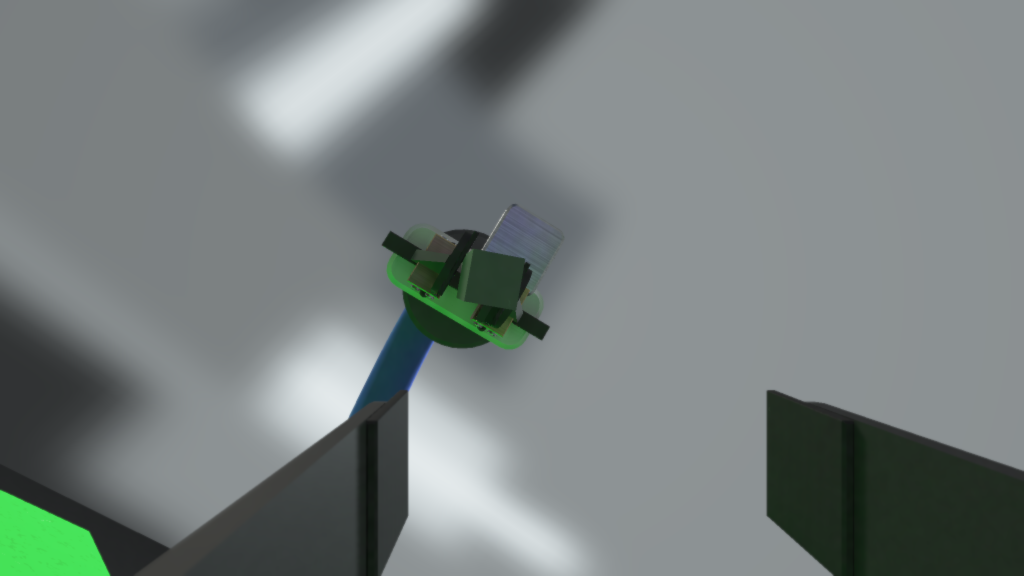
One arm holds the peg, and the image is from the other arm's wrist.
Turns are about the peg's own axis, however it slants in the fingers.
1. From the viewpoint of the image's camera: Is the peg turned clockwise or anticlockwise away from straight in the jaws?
anticlockwise
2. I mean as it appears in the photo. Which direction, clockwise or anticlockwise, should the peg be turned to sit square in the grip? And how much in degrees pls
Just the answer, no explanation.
clockwise, 21°
